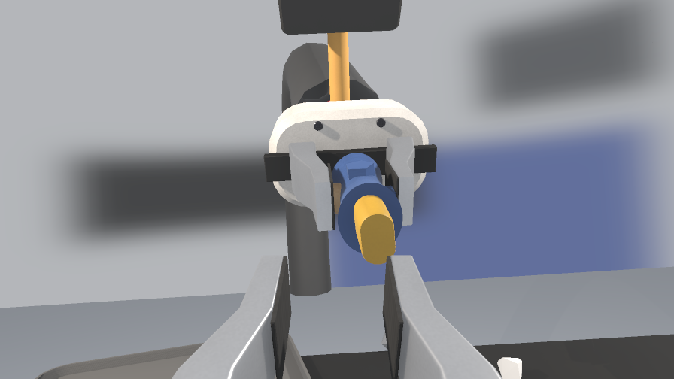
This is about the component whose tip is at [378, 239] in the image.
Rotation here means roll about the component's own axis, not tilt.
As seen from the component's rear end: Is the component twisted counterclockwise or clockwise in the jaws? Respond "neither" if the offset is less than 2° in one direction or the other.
clockwise

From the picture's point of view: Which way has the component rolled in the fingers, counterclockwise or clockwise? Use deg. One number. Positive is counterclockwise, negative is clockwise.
+5

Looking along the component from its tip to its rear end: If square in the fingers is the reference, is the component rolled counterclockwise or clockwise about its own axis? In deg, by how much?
5° counterclockwise

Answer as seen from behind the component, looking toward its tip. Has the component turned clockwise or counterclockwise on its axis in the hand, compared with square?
clockwise
